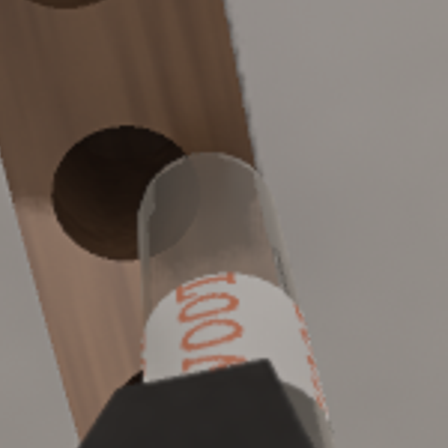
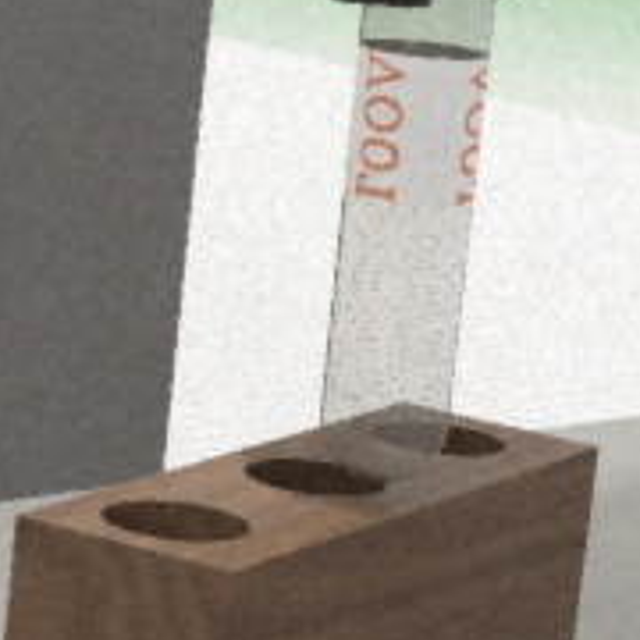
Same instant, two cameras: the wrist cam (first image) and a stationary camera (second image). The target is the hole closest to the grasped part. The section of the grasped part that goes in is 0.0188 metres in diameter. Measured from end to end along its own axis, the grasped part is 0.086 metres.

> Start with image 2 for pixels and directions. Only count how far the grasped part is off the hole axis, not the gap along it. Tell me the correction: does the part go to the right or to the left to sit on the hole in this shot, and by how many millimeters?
To the left, 9.2 millimeters

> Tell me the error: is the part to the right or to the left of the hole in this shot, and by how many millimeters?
To the right, 9.2 millimeters

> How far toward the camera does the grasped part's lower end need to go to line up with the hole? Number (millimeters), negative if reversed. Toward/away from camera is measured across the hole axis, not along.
-6.1

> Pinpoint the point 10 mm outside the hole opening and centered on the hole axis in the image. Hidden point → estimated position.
[321, 411]

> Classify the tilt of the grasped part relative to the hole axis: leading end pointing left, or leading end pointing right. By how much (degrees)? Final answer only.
0 degrees

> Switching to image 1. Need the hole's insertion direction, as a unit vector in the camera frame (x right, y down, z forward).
[-0.06, -0.32, 0.95]

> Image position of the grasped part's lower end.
[204, 193]

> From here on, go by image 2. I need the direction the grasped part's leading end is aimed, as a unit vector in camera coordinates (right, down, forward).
[-0.08, 0.98, 0.20]

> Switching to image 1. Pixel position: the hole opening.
[125, 194]

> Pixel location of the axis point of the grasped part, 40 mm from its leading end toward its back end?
[224, 336]

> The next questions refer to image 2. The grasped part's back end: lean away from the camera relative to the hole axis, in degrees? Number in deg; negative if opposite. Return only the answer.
0

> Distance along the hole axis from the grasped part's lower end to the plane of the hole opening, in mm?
2.3 mm

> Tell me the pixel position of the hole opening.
[314, 477]

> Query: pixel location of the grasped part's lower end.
[377, 479]

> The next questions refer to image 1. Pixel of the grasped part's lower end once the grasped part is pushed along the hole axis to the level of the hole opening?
[203, 186]

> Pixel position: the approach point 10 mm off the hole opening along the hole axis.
[126, 225]

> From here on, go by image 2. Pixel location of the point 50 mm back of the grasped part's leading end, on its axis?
[414, 142]

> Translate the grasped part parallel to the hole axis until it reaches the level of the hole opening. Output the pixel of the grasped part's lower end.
[376, 494]
